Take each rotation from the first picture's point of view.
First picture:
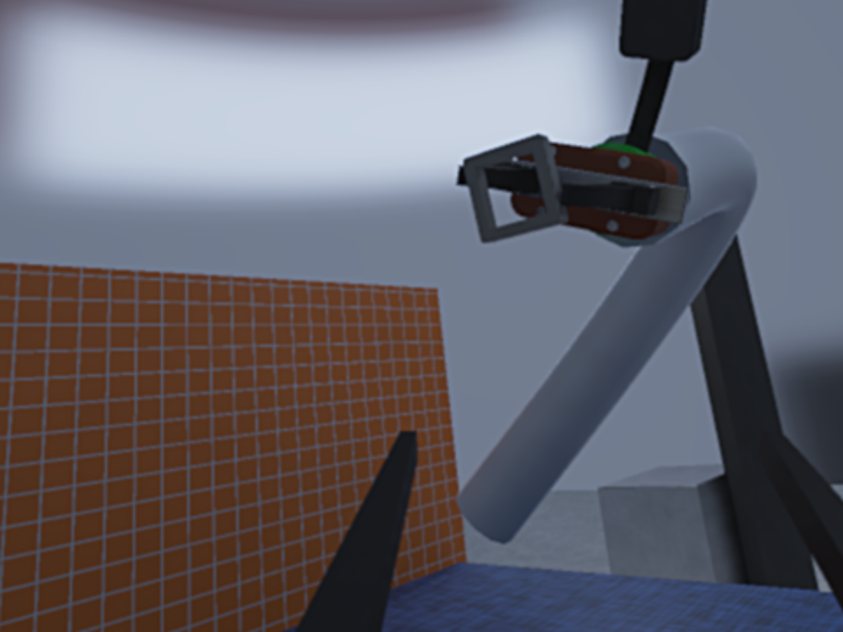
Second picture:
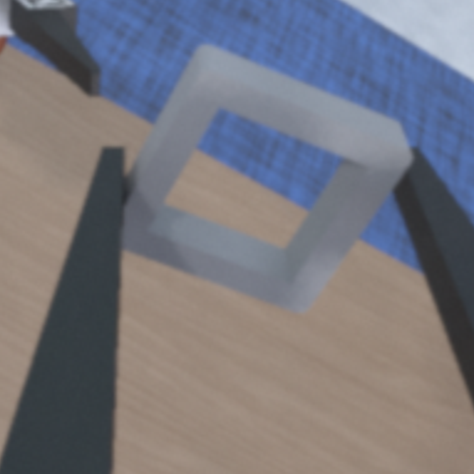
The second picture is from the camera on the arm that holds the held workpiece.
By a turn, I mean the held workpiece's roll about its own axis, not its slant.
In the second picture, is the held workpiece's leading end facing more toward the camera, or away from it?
Away
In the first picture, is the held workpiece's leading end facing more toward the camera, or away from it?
Toward
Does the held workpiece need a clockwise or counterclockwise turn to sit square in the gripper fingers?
Clockwise
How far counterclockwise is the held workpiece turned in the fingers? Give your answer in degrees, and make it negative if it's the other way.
+25
